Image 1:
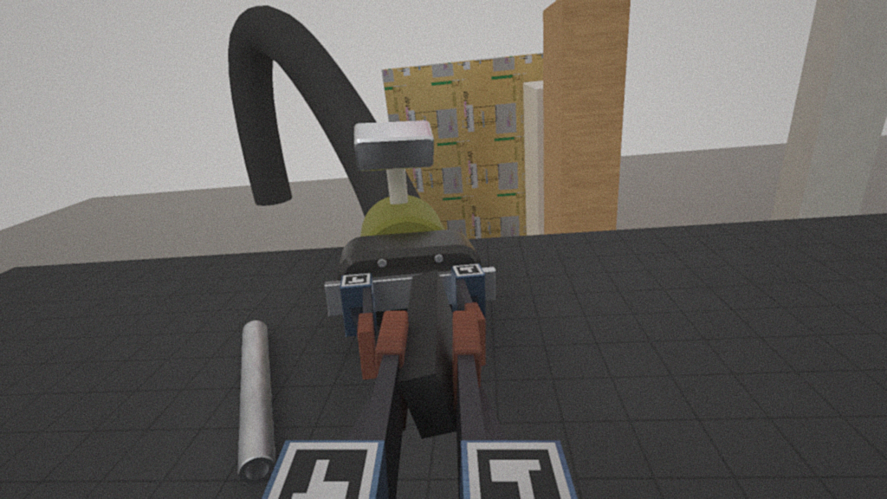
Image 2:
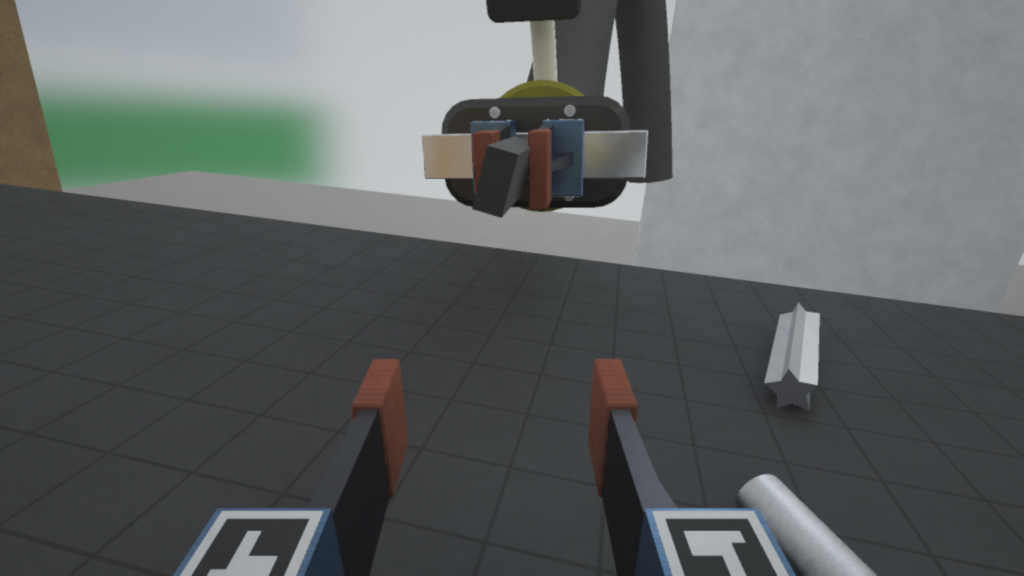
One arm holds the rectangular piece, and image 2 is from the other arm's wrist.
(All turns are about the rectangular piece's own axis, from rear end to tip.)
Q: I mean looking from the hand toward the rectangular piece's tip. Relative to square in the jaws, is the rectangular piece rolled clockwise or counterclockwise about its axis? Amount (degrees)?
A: 16° counterclockwise
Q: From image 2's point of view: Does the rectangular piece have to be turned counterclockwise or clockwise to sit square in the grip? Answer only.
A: Counterclockwise
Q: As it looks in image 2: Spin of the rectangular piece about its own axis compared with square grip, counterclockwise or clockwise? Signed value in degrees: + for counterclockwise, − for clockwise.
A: -16
